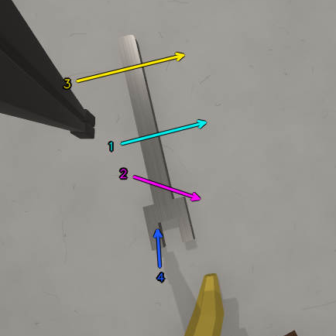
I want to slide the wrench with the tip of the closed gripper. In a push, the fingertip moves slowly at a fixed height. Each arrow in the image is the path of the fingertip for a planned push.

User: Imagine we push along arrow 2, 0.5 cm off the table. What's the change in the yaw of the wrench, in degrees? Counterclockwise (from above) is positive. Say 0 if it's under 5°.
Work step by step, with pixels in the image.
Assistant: The push goes from (134, 176) to (198, 198).
In the image, it goes mostly right.
The center of mass is at (151, 146).
The push's line passes below the center of mass.
Pushing right, below the center of mass, turns it counterclockwise.
Answer: 22
